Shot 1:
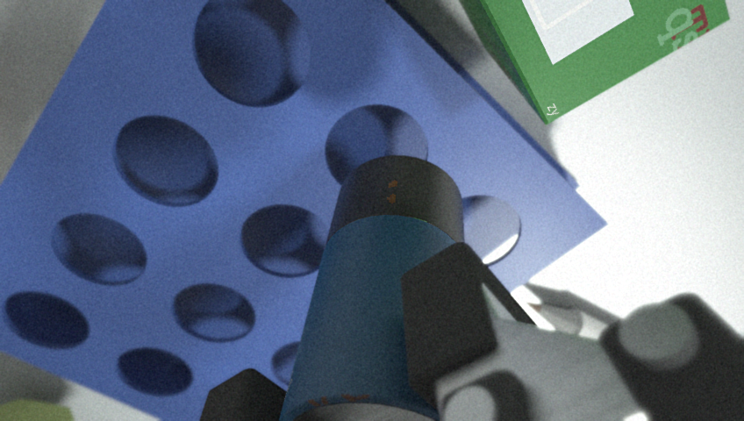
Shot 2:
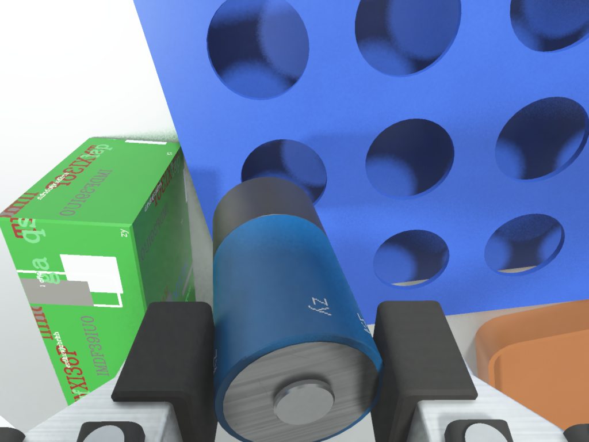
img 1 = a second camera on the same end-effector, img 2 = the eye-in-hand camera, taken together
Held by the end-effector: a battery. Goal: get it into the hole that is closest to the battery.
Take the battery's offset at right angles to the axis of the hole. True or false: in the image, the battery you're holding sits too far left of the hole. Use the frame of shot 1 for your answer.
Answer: False
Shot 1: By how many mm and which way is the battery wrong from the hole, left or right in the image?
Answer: 4.4 mm right
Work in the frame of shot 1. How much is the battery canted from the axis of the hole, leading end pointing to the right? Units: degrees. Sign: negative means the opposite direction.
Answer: 8
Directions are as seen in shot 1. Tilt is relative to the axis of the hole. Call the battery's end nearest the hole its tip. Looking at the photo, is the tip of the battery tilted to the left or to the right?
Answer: To the right.
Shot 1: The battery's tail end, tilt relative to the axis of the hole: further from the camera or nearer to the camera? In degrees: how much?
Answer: 6° further
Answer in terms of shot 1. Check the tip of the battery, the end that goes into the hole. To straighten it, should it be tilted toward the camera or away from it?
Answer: Away from it
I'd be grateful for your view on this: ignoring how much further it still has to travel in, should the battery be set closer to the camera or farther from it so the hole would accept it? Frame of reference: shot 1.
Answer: farther
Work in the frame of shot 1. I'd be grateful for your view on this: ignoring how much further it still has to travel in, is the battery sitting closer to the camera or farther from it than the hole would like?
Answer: closer
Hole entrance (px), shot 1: (376, 153)
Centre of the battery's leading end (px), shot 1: (399, 205)
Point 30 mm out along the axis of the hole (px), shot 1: (379, 219)
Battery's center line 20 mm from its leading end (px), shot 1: (392, 277)
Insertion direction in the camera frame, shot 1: [-0.01, -0.55, 0.84]
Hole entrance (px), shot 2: (283, 180)
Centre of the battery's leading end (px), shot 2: (265, 223)
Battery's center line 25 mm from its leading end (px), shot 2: (279, 287)
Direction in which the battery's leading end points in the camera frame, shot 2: [-0.18, -0.50, 0.85]
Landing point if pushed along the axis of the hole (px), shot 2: (270, 175)
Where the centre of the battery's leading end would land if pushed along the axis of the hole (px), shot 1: (393, 148)
